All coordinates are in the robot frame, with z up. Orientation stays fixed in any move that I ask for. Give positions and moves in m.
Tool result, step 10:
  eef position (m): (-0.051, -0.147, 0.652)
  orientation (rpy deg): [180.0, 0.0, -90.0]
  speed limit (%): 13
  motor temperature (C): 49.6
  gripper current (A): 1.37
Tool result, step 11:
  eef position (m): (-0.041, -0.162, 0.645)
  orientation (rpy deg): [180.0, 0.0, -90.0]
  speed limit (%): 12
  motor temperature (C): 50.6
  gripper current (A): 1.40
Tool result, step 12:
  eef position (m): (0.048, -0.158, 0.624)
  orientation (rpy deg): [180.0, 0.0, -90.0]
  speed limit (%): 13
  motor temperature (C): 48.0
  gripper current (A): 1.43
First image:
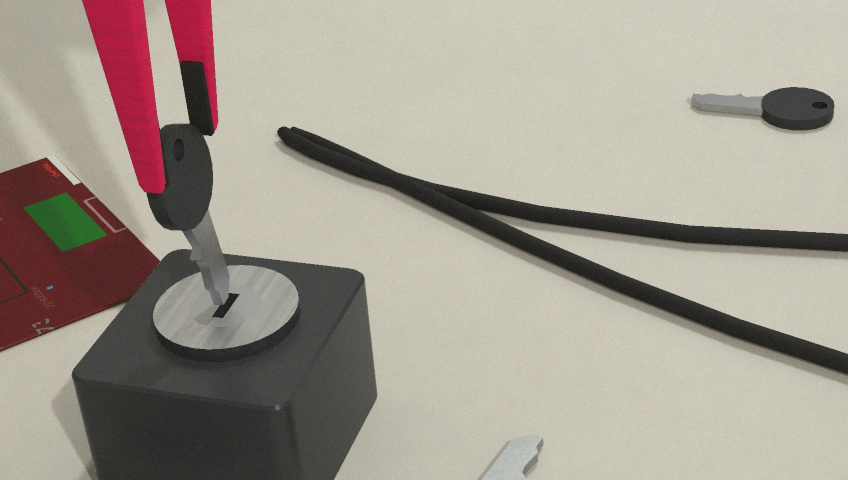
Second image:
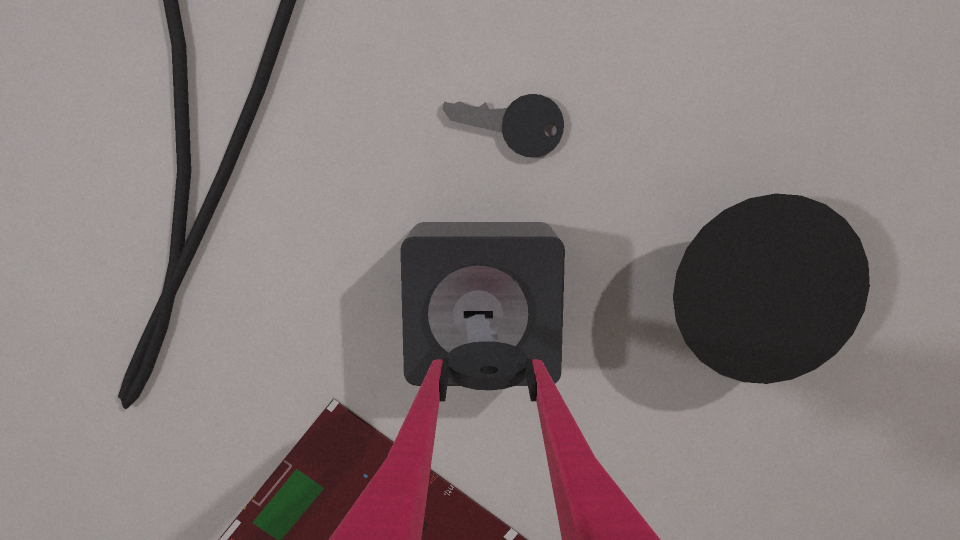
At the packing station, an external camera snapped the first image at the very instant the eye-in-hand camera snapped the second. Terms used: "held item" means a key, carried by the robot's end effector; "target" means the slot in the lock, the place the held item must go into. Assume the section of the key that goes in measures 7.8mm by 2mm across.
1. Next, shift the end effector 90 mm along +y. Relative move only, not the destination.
(0.000, 0.090, 0.000)

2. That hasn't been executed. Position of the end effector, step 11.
(-0.041, -0.162, 0.645)

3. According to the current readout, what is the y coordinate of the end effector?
-0.158
